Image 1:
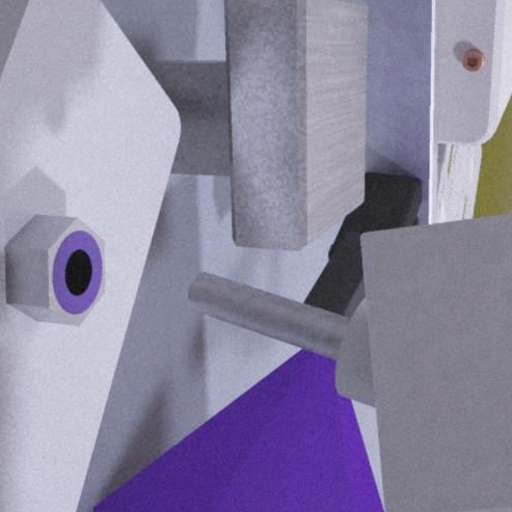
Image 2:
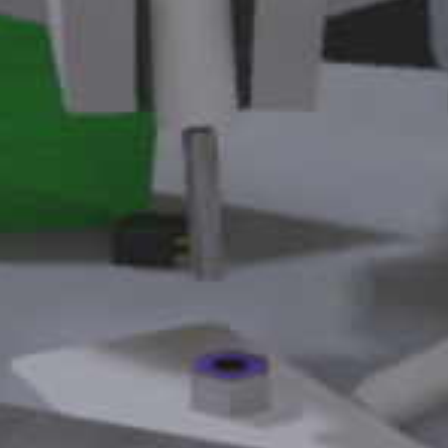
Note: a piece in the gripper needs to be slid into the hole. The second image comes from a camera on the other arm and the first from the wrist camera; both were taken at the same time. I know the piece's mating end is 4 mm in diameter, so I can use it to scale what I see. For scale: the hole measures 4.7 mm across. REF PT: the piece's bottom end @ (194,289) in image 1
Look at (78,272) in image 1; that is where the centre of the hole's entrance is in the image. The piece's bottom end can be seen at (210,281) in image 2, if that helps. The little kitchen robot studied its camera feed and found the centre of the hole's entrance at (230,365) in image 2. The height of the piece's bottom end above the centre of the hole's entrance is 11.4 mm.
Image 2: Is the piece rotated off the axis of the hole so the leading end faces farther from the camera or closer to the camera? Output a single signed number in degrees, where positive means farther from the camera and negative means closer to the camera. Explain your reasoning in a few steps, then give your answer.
If it were straight, the piece would be seen about 72° from end-on
It's seen about 84° from end-on
Its back end leans 84 - 72 = 12° farther from the camera, so its leading end points closer to the camera
So: -12

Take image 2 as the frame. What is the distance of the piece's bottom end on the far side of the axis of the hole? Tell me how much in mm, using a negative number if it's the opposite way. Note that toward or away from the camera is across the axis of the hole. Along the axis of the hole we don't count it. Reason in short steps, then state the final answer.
Image 2: leading end at (210,281), hole at (230,365)
Image 1: leading end at (194,289), hole at (78,272)
Let g be the gap along the axis, d the offset away from image 2's camera, and s the offset to the right in image 2
s ≈ -2.4 mm
In image 2 it looks 9.9 mm out along the axis: 0.93 g + 0.37 d = 9.9
In image 1 it looks 11.1 mm out along the axis: 0.83 g - 0.42 d - 0.38 s = 11.1
Solving: g = 11.4 mm, d = -1.8 mm
So: -1.8

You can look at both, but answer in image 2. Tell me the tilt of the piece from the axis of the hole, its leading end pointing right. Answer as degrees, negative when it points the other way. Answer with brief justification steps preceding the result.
Leading end at (210,281)
30 mm back along its center line: (189,20)
If it were straight, that would be at (208,19)
The difference has a component of 19.7 px left
At about 8.95 px/mm, that's 19.7 / 8.95 = 2.2 mm
Its back end leans asin(2.2 / 30) = 4° that way, so its leading end points right
So: 4

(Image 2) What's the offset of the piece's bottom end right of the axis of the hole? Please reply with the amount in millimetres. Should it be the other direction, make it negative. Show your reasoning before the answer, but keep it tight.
Leading end at (210,281), hole at (230,365)
Gap along the axis ≈ 11.4 mm
Pushed straight in, it lands at (210,370)
Its miss has a component of 19.4 px left
Scale that way ≈ 8.14 px/mm
Offset = 19.4 / 8.14 = 2.4 mm
So: -2.4
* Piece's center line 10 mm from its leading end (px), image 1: (281,318)
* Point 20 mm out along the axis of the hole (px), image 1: (265,290)
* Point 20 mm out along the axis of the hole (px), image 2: (230,207)
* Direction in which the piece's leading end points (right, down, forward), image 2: [0.07, 0.98, 0.18]
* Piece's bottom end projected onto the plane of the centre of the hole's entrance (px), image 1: (94,279)

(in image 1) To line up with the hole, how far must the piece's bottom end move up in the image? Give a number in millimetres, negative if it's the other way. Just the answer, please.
0.5

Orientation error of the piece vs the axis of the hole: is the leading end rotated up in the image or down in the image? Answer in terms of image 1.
Up

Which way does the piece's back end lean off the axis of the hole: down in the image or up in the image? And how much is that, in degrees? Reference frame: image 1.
11° down
